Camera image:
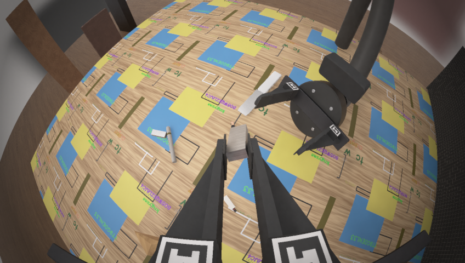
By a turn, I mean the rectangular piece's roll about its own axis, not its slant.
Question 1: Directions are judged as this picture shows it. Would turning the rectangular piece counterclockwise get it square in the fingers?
no

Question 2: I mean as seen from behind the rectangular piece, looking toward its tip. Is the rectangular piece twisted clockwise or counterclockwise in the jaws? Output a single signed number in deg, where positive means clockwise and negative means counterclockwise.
-16

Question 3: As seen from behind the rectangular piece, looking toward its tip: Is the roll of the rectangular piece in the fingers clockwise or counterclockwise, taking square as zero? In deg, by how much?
counterclockwise, 16°

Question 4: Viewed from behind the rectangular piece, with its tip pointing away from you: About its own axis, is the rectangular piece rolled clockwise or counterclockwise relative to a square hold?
counterclockwise
